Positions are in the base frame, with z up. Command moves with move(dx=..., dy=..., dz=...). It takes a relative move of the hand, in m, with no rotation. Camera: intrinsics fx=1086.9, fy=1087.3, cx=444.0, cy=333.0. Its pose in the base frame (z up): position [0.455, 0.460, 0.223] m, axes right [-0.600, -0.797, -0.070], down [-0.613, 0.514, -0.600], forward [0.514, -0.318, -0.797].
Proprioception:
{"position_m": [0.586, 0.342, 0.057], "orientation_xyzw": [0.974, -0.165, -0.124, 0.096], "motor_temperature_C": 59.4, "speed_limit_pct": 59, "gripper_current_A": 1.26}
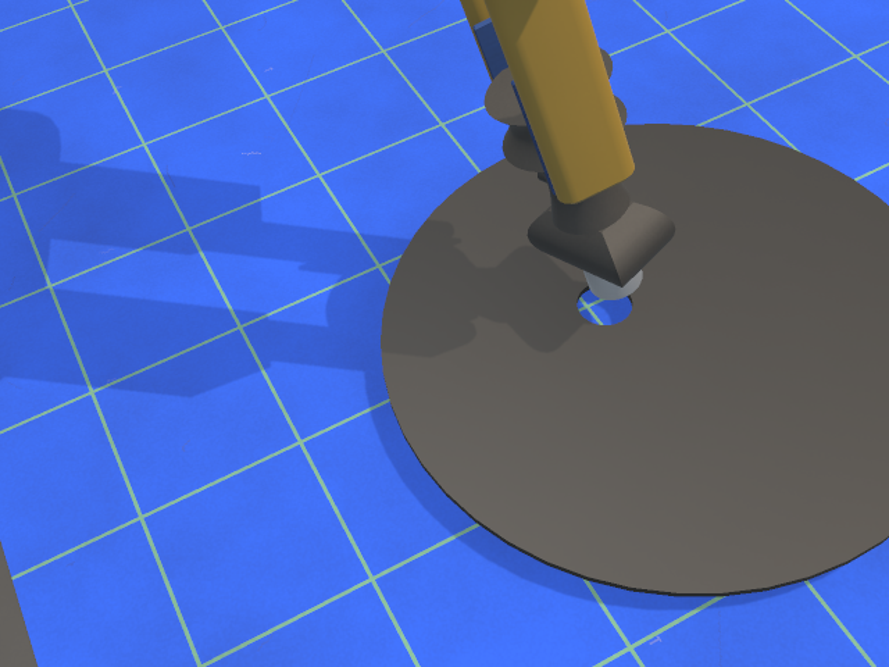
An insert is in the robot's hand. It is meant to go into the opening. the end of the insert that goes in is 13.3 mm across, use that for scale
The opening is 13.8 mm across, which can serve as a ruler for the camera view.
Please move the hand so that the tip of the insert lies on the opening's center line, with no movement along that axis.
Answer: move(dx=0.002, dy=0.002, dz=0.000)
